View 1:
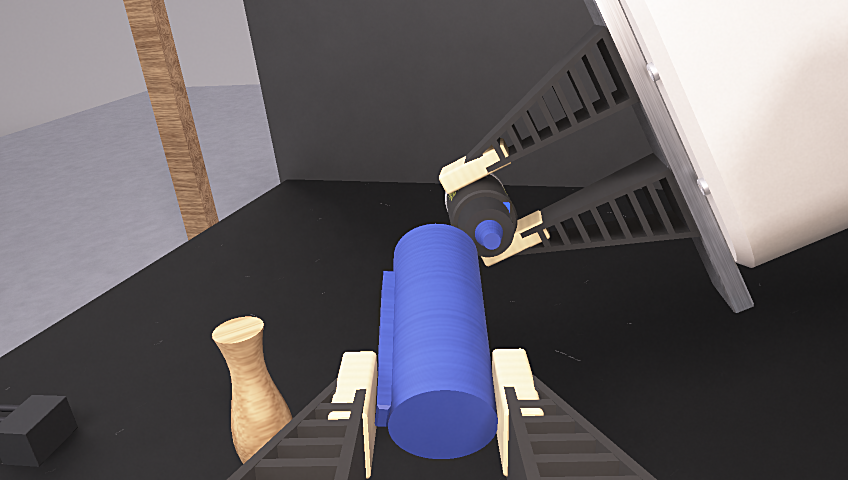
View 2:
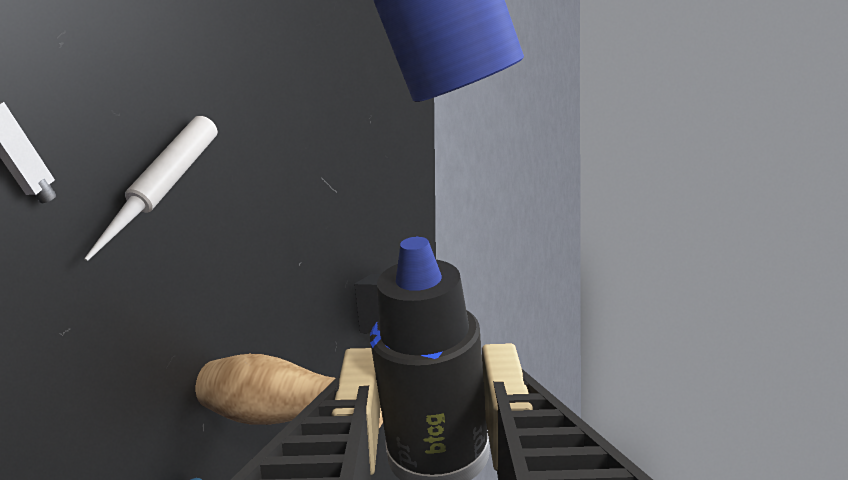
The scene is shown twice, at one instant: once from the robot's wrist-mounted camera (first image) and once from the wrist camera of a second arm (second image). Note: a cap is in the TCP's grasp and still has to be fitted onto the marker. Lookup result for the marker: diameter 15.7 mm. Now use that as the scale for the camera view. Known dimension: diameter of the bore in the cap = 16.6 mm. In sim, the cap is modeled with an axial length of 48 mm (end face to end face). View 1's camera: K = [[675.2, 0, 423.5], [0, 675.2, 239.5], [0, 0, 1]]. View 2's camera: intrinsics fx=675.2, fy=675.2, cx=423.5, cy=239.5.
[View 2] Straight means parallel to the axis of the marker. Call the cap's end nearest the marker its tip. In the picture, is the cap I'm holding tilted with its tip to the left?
No

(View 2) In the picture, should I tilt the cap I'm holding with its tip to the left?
Yes

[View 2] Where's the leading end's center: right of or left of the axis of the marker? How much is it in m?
Right, 0.0112 m

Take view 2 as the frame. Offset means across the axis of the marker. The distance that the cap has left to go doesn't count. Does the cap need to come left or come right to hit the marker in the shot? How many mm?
Left, 11.2 mm

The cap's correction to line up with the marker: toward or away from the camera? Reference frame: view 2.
Toward

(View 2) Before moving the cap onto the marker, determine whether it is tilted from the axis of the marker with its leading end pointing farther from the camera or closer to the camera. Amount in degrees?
Closer, 10°

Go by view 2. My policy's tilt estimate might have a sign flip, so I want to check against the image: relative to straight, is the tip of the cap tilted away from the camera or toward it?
The tip is tilted toward the camera.
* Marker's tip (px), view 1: (491, 241)
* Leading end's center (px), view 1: (435, 256)
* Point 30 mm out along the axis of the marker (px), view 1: (508, 283)
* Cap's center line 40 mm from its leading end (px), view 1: (441, 392)
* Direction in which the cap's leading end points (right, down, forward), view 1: [-0.01, -0.61, 0.79]
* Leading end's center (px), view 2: (468, 80)
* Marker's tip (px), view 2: (414, 243)
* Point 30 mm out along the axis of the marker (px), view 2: (393, 58)
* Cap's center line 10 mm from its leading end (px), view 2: (446, 21)
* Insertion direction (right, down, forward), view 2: [0.10, 0.89, 0.44]
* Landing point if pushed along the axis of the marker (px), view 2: (476, 207)
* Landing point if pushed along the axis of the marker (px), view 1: (431, 227)

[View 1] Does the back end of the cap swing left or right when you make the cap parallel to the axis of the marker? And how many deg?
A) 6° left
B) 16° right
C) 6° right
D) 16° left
C

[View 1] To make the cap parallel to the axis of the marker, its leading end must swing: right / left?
Left
